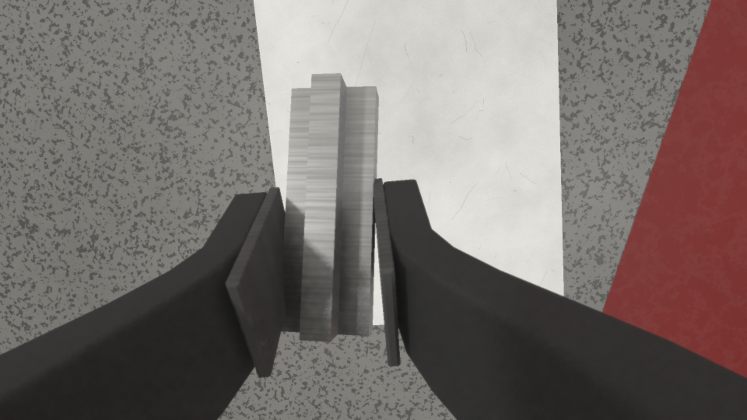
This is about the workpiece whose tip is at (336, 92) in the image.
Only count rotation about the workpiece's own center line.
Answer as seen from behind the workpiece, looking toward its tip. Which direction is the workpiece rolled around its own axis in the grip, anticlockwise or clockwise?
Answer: Anticlockwise
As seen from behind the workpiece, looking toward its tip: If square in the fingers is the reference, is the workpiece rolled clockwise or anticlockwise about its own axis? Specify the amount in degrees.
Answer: 6 degrees anticlockwise
